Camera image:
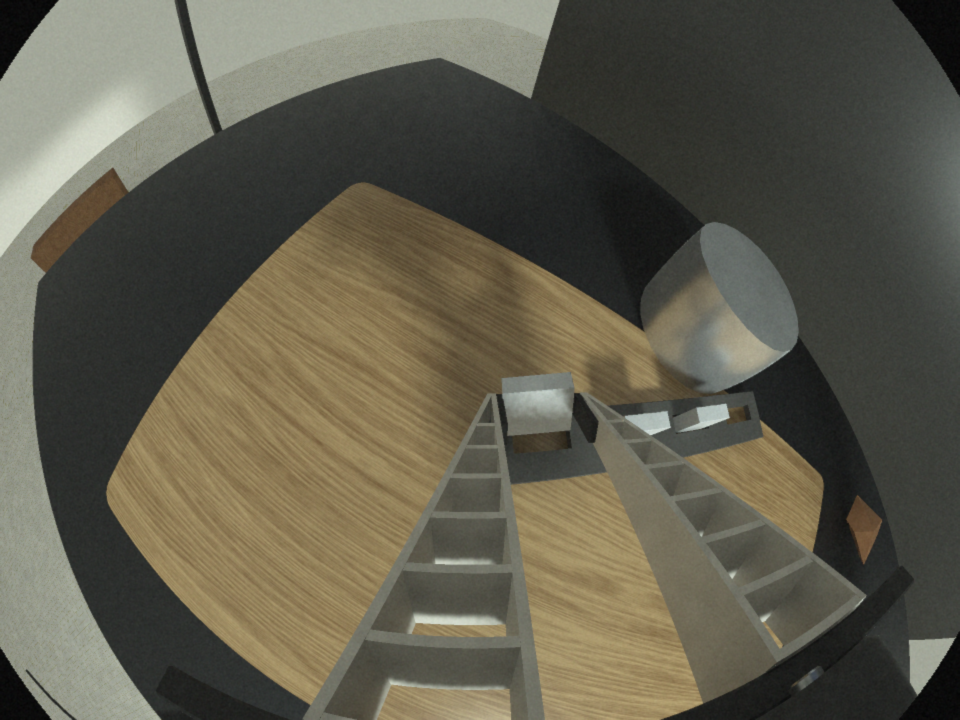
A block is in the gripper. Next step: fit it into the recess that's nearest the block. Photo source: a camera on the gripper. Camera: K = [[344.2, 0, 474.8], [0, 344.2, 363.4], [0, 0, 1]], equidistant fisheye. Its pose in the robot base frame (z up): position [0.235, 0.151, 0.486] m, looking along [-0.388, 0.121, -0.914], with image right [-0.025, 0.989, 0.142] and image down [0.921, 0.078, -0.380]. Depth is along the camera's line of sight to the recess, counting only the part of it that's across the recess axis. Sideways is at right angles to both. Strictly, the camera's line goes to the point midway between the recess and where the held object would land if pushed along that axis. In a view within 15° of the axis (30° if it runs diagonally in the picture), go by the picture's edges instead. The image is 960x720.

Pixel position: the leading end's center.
(538, 425)
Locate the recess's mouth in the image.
(542, 439)
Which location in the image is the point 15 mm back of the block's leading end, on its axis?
(537, 401)
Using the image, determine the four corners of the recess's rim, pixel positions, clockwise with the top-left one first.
(511, 430), (568, 426), (572, 448), (513, 453)
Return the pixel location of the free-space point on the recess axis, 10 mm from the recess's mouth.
(550, 435)
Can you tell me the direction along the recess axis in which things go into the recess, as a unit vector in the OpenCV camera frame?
[-0.14, 0.38, 0.91]
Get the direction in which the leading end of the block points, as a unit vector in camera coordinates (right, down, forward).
[0.14, 0.73, 0.67]
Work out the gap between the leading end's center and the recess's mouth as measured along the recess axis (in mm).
14.4
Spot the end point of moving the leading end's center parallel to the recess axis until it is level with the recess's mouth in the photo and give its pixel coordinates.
(527, 432)
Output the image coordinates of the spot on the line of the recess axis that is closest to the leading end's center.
(554, 433)
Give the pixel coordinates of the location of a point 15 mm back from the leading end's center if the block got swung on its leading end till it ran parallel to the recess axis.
(551, 416)
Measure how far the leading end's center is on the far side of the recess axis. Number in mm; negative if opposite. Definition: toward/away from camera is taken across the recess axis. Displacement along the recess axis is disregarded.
-4.1
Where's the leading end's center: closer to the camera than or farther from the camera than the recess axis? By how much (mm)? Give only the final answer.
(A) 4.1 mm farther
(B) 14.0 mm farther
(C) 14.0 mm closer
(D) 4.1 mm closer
D
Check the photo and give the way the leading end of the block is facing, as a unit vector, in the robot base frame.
[0.41, 0.28, -0.87]
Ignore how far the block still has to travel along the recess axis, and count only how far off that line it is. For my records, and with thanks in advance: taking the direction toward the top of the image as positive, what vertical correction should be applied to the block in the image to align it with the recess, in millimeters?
-6.0 mm
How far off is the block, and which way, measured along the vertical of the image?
6.0 mm toward the top
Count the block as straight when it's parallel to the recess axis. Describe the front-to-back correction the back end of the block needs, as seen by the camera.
Leaning away from the camera
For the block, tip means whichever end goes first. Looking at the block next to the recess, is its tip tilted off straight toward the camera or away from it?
Its tip is tilted off away from the camera.
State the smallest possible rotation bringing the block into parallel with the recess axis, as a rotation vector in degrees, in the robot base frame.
[-17, 24, 0]
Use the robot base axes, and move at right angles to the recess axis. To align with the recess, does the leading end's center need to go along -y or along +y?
+y
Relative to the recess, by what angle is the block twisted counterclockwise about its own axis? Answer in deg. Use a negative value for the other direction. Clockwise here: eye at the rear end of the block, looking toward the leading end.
-5.7
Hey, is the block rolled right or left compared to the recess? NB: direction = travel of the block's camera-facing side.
left
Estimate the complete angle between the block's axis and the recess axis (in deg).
29.7
